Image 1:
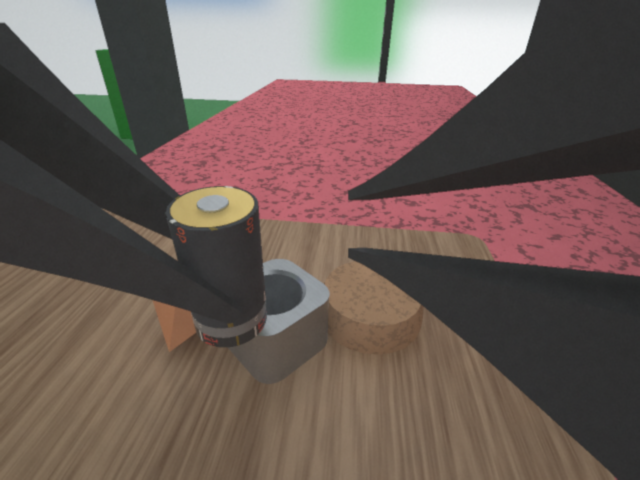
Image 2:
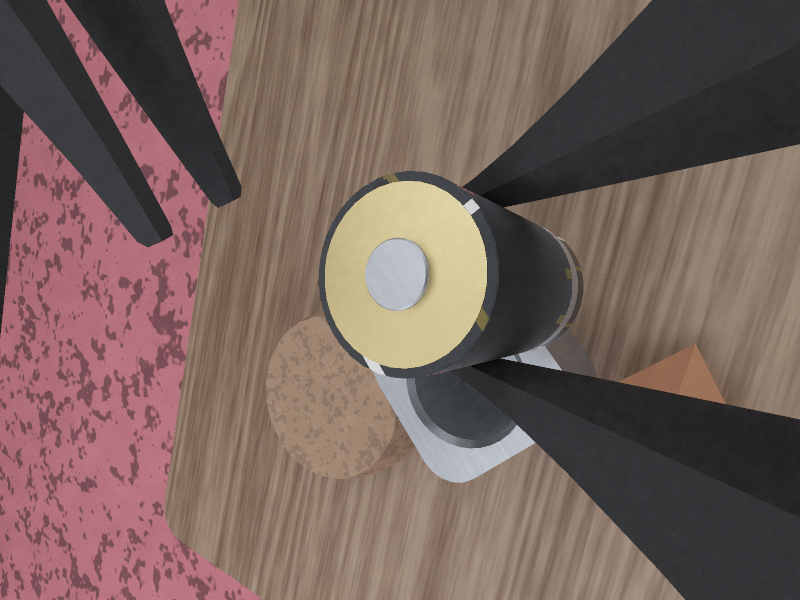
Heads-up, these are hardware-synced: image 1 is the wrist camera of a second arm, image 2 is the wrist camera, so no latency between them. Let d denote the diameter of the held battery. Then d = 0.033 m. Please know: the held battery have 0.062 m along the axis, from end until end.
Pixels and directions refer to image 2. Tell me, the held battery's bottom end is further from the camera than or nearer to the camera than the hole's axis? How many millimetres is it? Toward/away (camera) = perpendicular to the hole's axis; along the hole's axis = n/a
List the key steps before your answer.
Image 2: tip at [517, 287], hole at [463, 383]
Image 1: tip at [231, 318], hole at [272, 290]
Let g be the gap along the axis, d the offset away from image 2's camera, and s the offset downward in image 2
s ≈ -21.4 mm
In image 2 it looks -22.7 mm out along the axis: 0.42 g + 0.89 d + 0.15 s = -22.7
In image 1 it looks -11.3 mm out along the axis: 0.75 g + 0.16 d + 0.64 s = -11.3
Solving: g = 8.7 mm, d = -26.0 mm
Answer: nearer, 26.0 mm
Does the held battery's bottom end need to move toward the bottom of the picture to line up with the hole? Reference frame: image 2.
yes
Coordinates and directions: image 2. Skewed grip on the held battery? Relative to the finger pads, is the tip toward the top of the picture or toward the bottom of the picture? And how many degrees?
down, 2 degrees
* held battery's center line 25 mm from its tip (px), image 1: [225, 278]
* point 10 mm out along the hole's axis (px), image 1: [271, 276]
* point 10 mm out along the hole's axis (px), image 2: [449, 389]
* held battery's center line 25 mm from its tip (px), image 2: [482, 283]
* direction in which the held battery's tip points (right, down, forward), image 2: [0.50, 0.01, 0.87]
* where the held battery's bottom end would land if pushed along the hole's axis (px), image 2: [527, 287]
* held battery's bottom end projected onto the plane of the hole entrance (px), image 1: [233, 331]
